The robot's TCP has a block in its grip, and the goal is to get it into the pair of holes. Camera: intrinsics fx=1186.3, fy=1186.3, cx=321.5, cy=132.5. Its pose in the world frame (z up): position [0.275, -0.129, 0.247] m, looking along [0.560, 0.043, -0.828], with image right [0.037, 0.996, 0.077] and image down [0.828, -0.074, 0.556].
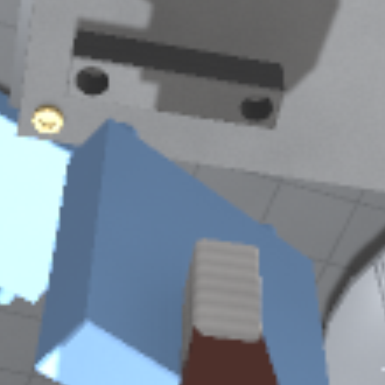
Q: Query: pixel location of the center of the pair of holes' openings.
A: [175, 94]
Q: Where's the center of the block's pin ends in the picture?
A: [195, 185]
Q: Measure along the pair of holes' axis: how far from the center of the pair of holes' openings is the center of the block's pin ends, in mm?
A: 26 mm
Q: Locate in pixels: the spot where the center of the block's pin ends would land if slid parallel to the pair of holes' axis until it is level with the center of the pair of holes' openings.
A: [196, 100]
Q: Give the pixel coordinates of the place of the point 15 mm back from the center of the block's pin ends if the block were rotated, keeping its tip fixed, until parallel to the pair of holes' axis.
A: [194, 243]
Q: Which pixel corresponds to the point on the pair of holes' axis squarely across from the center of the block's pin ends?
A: [171, 178]
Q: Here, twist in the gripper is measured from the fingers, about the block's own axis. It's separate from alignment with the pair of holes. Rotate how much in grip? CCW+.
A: +31°
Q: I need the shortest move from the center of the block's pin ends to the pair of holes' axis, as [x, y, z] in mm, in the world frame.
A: [-1.6, -3.6, 0.0]
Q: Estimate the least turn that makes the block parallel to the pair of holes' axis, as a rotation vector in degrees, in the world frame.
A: [1, 2, 0]
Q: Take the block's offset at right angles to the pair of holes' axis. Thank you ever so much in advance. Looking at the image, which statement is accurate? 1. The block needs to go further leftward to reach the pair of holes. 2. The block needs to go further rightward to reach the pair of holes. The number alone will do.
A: 1
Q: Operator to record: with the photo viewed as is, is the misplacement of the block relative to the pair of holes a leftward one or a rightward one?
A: Rightward
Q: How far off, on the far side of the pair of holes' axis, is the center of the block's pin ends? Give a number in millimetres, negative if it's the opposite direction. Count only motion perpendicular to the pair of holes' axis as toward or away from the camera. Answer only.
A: 1
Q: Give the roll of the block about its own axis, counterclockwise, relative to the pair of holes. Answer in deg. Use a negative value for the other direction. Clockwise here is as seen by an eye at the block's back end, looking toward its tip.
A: -31
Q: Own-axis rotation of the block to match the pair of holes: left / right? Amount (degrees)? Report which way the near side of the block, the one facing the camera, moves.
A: Left, 31 degrees
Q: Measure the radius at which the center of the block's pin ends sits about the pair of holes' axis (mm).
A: 4 mm
